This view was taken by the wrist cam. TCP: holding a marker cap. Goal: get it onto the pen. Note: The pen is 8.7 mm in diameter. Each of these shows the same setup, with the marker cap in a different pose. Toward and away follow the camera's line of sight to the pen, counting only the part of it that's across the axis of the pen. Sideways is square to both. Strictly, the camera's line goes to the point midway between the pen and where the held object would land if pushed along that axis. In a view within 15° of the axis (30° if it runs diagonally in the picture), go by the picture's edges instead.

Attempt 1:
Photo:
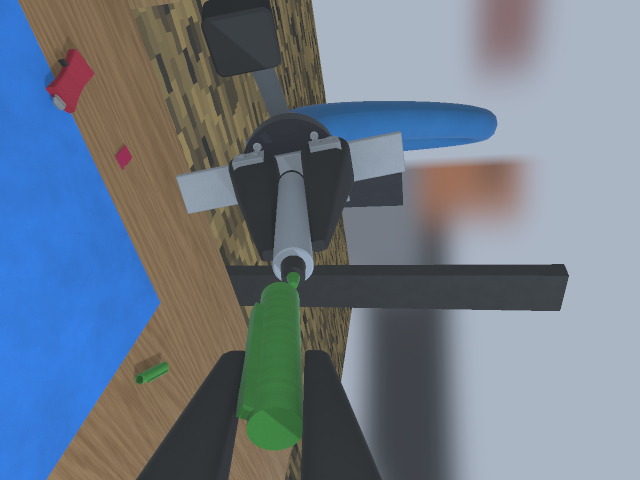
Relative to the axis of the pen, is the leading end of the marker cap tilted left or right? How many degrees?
0°

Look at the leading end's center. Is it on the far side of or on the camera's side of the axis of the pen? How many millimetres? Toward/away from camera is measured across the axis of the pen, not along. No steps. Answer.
0.0 mm

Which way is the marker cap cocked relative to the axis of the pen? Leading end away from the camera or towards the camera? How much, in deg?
0°

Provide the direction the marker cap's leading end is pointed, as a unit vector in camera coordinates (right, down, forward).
[-0.06, -0.40, 0.91]

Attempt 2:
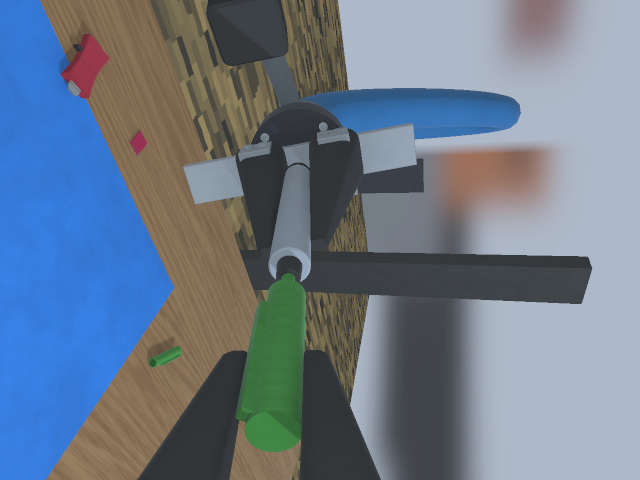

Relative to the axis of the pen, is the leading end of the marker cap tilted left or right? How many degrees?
0°

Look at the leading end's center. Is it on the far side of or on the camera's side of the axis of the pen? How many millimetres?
0.0 mm

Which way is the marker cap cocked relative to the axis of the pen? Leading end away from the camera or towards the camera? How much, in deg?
0°

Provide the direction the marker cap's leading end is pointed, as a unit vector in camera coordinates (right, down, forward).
[-0.01, -0.43, 0.90]

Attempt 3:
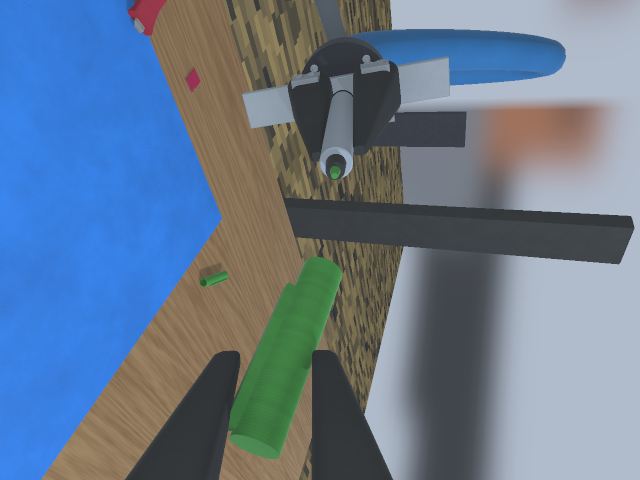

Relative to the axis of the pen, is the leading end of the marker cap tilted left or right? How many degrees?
right, 12°

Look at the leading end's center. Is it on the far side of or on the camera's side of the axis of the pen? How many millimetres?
far side, 2.5 mm

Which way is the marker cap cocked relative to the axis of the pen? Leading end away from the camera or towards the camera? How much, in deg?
towards, 17°

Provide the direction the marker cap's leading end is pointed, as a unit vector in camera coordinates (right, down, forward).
[0.30, -0.71, 0.64]

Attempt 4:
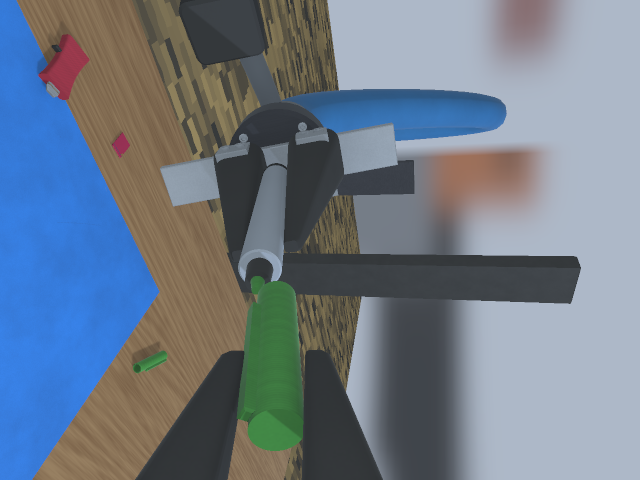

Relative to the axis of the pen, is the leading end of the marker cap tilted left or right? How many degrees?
left, 3°

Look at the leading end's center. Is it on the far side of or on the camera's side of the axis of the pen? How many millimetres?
far side, 0.9 mm

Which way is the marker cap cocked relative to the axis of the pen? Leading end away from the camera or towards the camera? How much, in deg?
away, 1°

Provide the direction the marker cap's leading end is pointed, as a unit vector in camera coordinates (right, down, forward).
[-0.09, -0.42, 0.91]

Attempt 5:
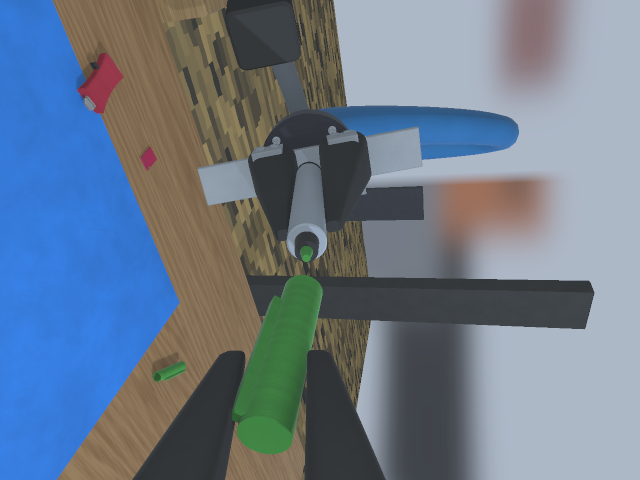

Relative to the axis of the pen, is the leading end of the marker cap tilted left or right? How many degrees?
right, 8°

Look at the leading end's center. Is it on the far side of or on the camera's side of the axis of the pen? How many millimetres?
far side, 4.1 mm

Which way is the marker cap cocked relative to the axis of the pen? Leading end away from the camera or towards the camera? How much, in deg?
towards, 8°

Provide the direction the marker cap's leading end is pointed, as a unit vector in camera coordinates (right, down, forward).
[0.13, -0.49, 0.86]

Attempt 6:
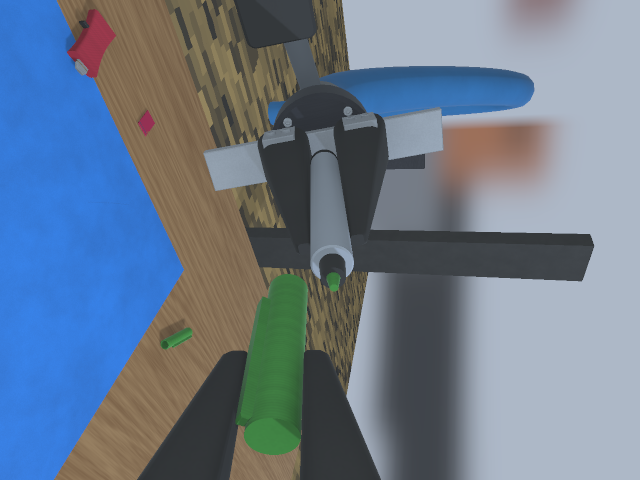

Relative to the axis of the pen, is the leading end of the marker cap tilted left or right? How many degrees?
right, 1°

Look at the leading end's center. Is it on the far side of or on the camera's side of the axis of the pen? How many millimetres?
camera's side, 0.2 mm

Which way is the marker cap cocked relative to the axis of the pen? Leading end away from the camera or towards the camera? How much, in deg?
towards, 1°

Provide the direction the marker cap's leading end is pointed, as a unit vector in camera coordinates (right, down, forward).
[0.00, -0.50, 0.87]

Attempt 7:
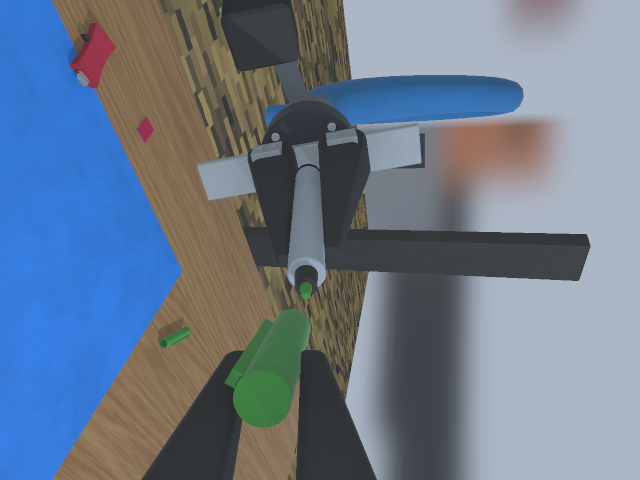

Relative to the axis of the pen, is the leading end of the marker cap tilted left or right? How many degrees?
right, 5°

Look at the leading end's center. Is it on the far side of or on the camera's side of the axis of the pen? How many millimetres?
camera's side, 0.7 mm

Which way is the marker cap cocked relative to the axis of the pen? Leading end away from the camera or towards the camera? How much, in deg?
away, 24°

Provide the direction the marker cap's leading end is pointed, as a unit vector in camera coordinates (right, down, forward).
[0.05, -0.09, 0.99]

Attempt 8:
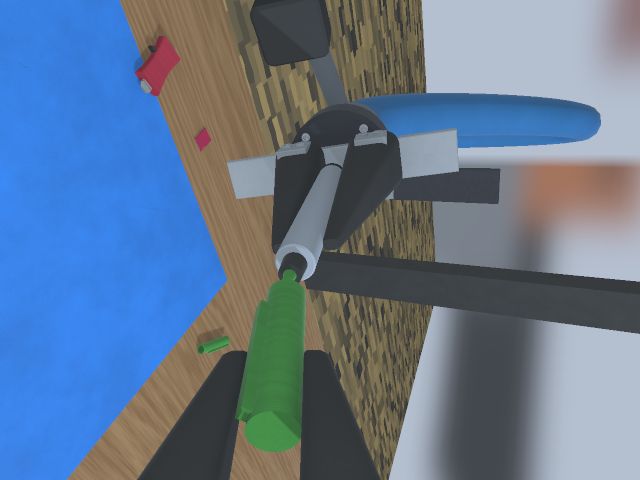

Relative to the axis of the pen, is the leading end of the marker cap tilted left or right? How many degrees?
left, 9°

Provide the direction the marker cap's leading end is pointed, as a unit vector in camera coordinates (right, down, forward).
[-0.01, -0.43, 0.90]
